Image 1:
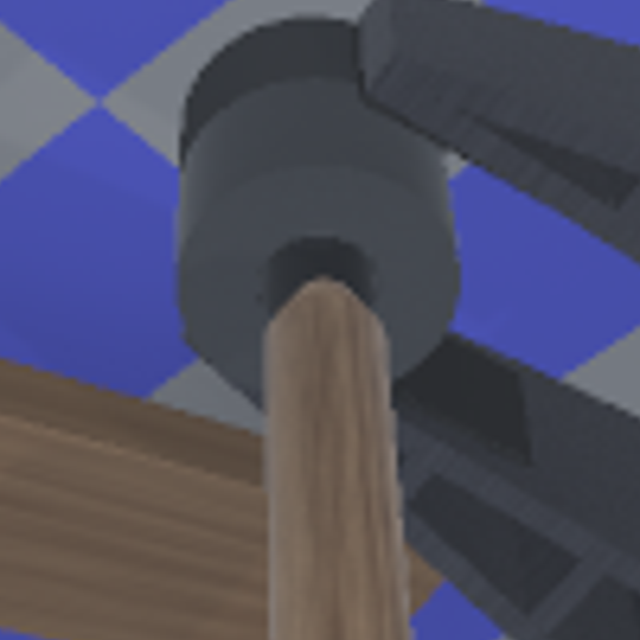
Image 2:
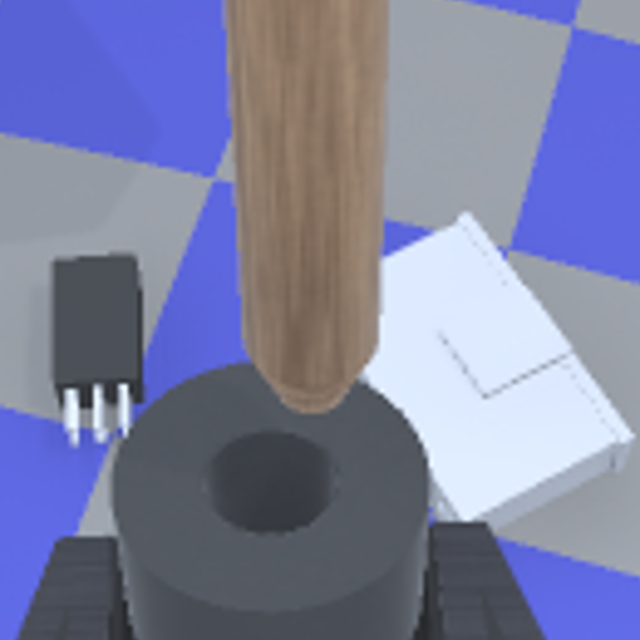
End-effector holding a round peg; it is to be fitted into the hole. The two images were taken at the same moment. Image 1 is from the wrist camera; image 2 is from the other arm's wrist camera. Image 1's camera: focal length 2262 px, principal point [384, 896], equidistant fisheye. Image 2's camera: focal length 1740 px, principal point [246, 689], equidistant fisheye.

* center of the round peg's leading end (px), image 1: [323, 303]
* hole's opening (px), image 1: [318, 286]
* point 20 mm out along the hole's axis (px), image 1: [326, 448]
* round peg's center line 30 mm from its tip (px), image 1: [337, 575]
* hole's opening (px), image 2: [270, 478]
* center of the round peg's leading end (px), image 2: [311, 388]
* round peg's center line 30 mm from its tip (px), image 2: [307, 15]
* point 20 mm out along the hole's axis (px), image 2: [261, 268]
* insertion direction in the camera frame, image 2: [0.04, 0.52, 0.85]
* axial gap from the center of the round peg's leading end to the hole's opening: 7.1 mm
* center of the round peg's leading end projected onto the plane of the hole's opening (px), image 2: [312, 457]
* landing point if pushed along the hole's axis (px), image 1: [320, 250]
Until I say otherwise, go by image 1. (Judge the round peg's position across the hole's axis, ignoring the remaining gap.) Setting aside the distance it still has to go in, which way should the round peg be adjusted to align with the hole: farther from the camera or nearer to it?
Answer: Farther
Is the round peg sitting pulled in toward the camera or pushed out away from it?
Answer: Pulled in toward the camera, 3.3 mm.
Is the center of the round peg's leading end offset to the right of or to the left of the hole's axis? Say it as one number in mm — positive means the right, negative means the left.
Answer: +0.3
